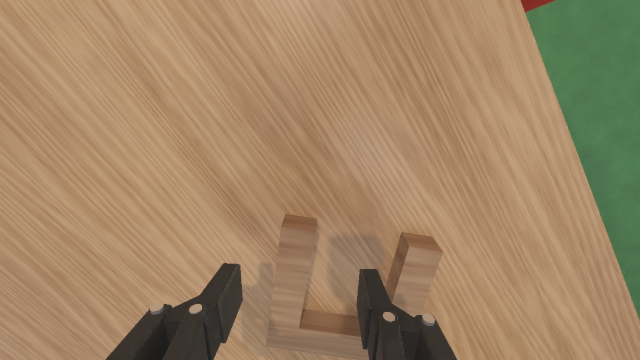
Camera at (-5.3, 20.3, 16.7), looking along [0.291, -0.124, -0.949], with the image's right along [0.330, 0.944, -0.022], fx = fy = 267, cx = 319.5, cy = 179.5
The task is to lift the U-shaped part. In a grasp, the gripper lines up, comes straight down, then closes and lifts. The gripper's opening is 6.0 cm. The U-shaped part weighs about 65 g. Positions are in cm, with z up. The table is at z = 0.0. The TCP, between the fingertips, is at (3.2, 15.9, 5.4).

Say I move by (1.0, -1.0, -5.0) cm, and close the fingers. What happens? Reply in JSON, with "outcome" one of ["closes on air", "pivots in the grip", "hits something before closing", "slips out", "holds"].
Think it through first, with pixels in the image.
Open fingertips: (256, 249) and (340, 252)
Their height above the table: 0.4 cm
Way in: clear.
The fingers overlap it by 1.5 cm from their tips.
Width at the pads: 2.4 cm
Once gripped, the pads press on it head-on.
Weight: about 65 g
Center of mass: (344, 303), 5.3 cm horizontally from the middle of where it's gripped
The pads can hold that.
Answer: {"outcome": "holds"}

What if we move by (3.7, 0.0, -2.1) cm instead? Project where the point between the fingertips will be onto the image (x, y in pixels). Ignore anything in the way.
(323, 307)

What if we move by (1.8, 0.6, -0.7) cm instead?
(322, 298)
